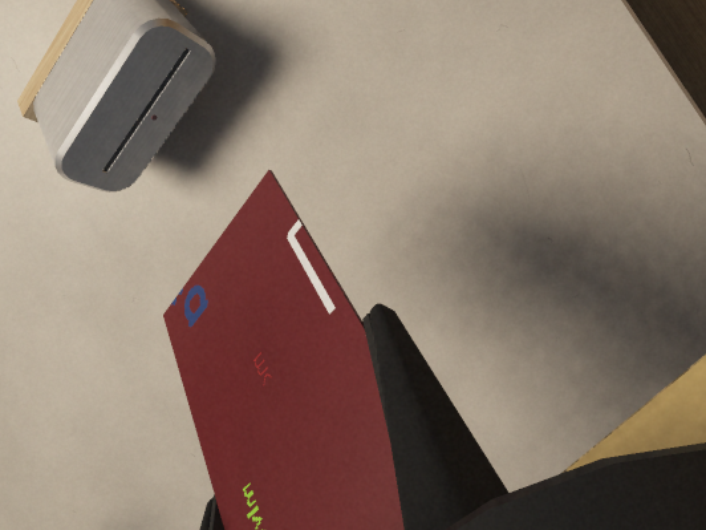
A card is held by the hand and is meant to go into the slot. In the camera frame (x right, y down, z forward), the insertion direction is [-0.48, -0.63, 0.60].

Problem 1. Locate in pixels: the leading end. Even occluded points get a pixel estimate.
[213, 247]

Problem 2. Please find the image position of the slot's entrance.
[144, 113]

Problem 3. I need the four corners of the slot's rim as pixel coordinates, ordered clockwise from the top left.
[185, 50], [189, 52], [107, 171], [103, 169]

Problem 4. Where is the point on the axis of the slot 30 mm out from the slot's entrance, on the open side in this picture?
[175, 162]

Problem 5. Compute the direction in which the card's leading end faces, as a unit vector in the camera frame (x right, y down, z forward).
[-0.38, -0.65, 0.66]

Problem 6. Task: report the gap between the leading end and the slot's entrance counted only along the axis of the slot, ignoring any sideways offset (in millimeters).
73 mm

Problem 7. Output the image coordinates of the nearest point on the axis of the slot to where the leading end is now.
[231, 253]

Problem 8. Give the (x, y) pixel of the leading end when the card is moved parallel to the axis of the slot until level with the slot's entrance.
[128, 104]

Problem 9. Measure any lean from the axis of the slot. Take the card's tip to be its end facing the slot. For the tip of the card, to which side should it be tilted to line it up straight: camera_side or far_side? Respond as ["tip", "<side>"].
["tip", "camera_side"]

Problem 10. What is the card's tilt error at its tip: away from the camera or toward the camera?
The tip is off by 4° away from the camera.

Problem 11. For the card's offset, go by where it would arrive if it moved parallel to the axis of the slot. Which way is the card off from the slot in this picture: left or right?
left

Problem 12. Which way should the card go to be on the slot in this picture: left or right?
right

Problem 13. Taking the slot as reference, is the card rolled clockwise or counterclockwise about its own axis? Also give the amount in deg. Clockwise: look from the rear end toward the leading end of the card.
counterclockwise, 6°

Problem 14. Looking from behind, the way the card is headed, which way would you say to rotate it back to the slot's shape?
Clockwise.

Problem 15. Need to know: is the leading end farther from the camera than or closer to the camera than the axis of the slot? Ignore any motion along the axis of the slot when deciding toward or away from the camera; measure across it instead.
closer

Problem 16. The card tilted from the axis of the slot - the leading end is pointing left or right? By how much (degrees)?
right, 6°

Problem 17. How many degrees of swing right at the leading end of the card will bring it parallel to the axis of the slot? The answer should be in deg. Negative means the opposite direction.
-6
